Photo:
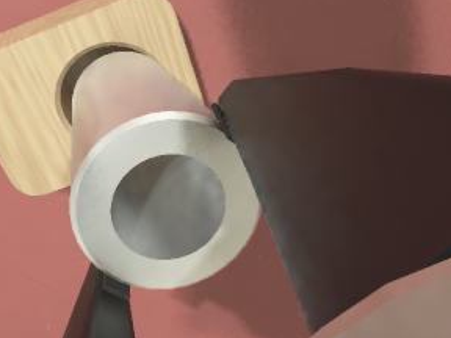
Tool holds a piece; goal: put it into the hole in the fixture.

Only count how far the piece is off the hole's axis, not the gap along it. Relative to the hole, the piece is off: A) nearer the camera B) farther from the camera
A
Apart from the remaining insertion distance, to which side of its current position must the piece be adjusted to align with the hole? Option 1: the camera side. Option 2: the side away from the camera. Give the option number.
2
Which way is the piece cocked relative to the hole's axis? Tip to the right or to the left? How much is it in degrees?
3.6 degrees left
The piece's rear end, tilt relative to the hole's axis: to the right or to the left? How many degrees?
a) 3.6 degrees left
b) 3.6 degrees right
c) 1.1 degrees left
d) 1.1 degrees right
b
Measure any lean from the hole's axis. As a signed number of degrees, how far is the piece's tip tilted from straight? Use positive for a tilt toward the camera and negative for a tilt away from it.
-9.2°
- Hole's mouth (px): (113, 100)
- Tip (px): (124, 104)
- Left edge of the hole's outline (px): (60, 105)
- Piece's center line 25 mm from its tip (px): (131, 121)
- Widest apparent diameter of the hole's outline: 107 px
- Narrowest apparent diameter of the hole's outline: 100 px
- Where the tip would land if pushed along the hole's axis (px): (122, 93)
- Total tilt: 9.8 degrees
